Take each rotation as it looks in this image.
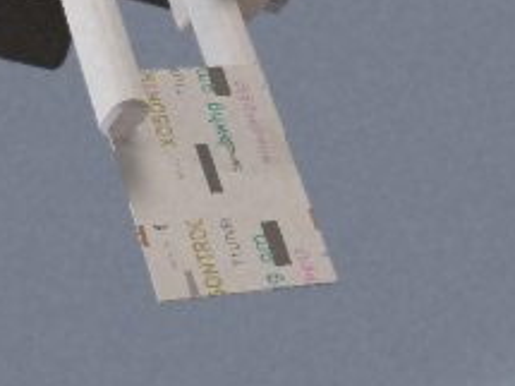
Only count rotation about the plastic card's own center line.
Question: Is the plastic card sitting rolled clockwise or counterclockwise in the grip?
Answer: Counterclockwise

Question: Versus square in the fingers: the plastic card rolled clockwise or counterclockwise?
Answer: Counterclockwise
